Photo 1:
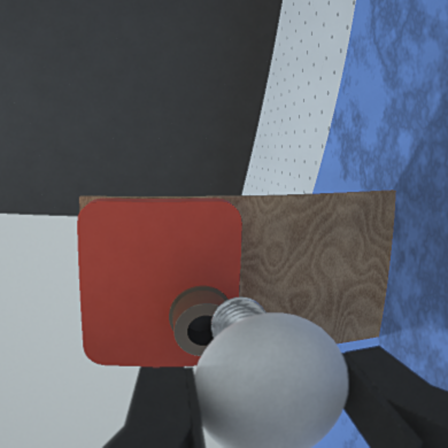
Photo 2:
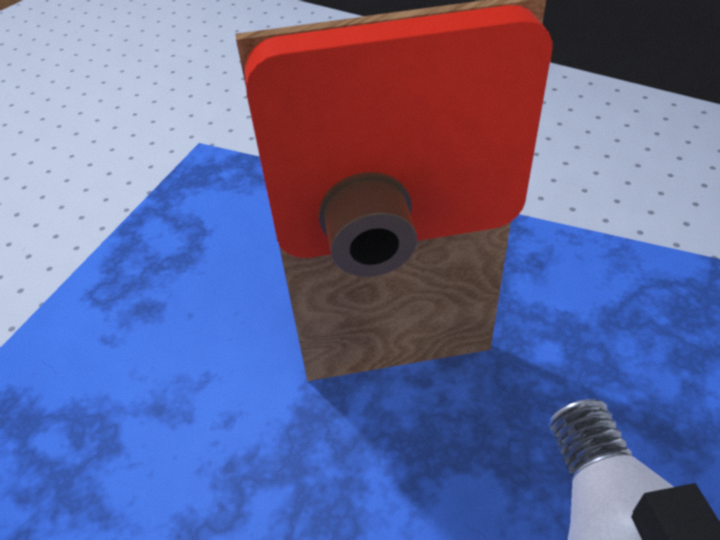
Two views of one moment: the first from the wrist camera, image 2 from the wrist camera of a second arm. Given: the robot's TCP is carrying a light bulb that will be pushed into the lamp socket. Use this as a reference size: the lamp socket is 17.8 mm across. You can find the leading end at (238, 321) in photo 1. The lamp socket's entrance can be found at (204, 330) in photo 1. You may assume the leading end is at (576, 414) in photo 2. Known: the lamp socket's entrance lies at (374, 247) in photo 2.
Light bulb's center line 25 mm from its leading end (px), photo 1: (257, 360)
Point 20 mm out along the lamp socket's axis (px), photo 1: (209, 350)
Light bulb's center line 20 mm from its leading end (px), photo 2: (610, 483)
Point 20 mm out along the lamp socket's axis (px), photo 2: (385, 288)
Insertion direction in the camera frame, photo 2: [-0.16, -0.71, 0.68]
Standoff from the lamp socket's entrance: 76.2 mm
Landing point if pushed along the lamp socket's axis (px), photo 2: (491, 229)
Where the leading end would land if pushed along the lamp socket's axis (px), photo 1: (207, 252)
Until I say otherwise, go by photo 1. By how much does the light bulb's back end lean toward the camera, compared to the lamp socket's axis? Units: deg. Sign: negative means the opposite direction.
2
